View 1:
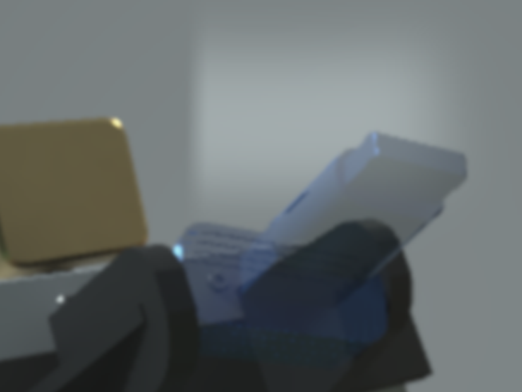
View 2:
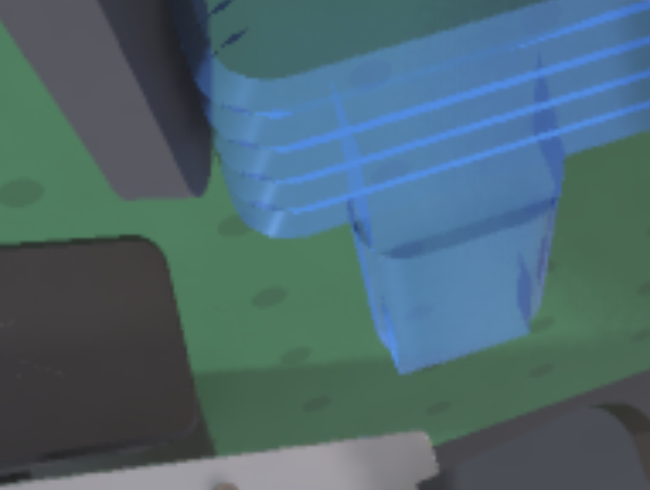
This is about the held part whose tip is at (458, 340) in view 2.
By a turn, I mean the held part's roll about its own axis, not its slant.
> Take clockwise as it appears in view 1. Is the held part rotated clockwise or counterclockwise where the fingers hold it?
Clockwise

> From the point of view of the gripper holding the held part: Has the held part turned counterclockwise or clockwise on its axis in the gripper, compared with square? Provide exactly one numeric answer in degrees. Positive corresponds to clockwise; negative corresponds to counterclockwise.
-17

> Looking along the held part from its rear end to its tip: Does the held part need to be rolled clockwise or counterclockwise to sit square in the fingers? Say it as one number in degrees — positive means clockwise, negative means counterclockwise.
17

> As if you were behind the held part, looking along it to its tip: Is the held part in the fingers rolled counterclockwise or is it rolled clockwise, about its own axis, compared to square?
Counterclockwise
